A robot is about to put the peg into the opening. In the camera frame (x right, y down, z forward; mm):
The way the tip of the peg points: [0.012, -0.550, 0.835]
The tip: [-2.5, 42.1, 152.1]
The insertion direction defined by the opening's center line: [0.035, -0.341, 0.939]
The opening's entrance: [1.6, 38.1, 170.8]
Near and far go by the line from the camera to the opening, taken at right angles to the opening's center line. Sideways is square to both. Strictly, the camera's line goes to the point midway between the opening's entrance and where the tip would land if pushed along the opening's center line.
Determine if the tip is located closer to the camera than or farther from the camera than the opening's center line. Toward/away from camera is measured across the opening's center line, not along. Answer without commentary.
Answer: closer
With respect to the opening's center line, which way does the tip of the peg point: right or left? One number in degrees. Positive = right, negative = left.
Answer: -2
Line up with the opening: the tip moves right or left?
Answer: right
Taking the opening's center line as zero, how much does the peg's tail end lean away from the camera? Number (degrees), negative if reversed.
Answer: 13
